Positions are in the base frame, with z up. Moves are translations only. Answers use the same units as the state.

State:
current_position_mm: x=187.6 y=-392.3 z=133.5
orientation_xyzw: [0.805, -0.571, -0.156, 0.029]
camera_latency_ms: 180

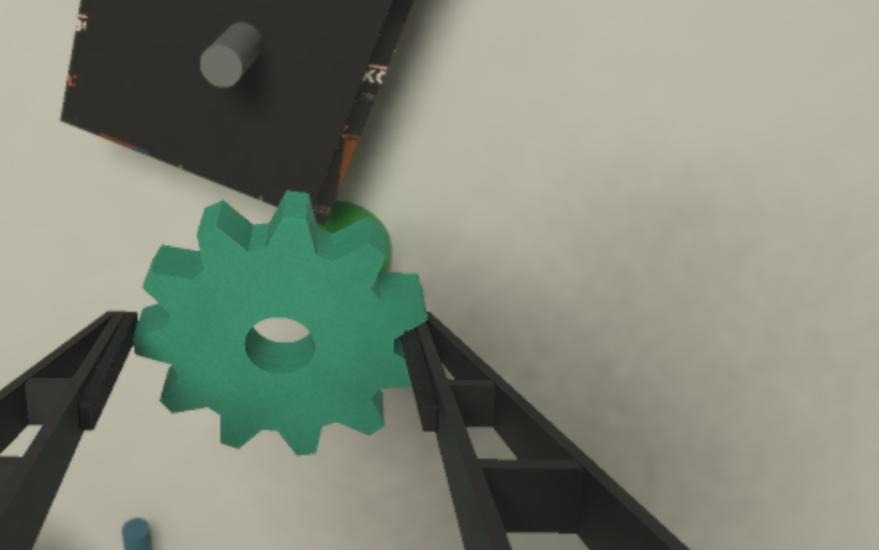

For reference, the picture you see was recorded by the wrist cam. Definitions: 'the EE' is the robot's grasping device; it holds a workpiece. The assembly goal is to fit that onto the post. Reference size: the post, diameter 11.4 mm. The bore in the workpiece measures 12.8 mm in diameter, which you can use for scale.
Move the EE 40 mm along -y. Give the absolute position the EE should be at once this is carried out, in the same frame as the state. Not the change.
x=187.6 y=-432.3 z=133.5
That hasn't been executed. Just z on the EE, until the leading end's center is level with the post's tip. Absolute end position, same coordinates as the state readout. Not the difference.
x=187.6 y=-392.3 z=61.9
